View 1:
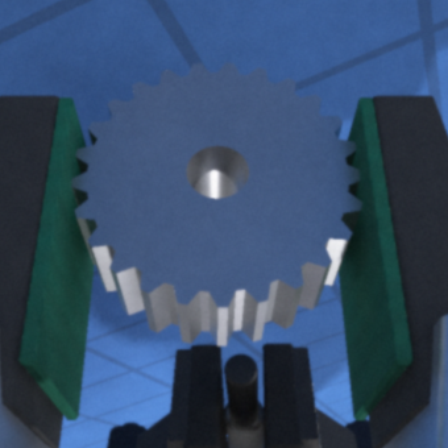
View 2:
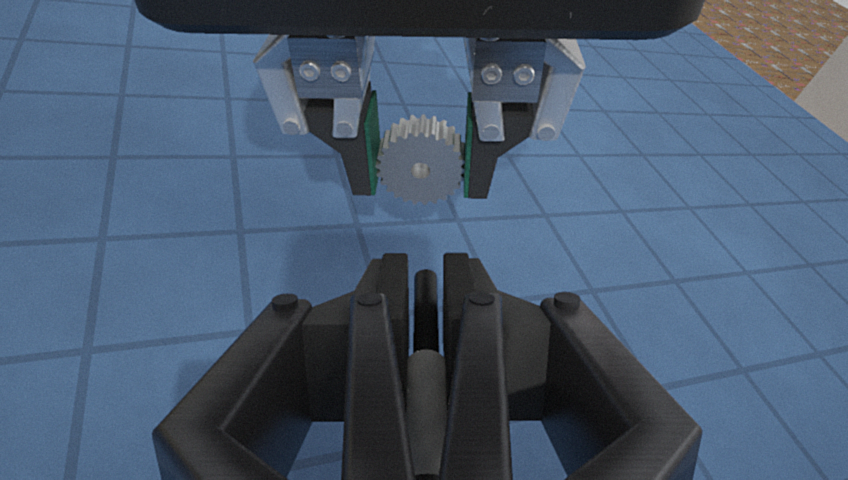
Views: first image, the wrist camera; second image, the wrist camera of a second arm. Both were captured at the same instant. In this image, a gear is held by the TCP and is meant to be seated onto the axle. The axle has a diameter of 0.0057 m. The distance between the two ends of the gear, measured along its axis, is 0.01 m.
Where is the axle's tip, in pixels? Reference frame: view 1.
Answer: (240, 369)
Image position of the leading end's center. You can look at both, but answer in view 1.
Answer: (217, 221)
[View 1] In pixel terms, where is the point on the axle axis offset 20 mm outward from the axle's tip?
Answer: (237, 320)
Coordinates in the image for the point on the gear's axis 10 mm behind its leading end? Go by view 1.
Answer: (217, 171)
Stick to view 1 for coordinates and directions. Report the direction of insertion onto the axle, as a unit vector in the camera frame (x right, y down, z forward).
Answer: [0.06, 0.56, 0.83]
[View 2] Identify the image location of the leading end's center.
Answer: (420, 170)
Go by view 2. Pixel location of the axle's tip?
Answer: (425, 276)
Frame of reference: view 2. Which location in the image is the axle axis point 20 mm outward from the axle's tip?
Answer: (425, 224)
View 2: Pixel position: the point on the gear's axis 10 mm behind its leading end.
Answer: (422, 152)
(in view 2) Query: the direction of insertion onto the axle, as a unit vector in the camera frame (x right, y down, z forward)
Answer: [0.00, 0.66, -0.75]
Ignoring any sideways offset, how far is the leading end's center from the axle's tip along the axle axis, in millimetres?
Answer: 46.4 mm
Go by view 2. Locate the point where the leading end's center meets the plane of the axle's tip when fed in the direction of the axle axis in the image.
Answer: (420, 276)
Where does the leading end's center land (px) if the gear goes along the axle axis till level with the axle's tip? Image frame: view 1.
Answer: (232, 369)
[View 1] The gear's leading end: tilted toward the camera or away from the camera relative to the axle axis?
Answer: Away
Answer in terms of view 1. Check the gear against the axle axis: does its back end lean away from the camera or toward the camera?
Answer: Toward
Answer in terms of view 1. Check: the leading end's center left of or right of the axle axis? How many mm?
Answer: Left, 1.4 mm
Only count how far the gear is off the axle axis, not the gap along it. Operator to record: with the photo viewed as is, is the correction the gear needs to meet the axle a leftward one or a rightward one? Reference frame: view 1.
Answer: Rightward
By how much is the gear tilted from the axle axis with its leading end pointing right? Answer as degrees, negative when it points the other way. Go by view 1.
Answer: -3
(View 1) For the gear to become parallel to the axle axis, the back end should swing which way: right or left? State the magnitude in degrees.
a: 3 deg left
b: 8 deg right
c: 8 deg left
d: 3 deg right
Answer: a
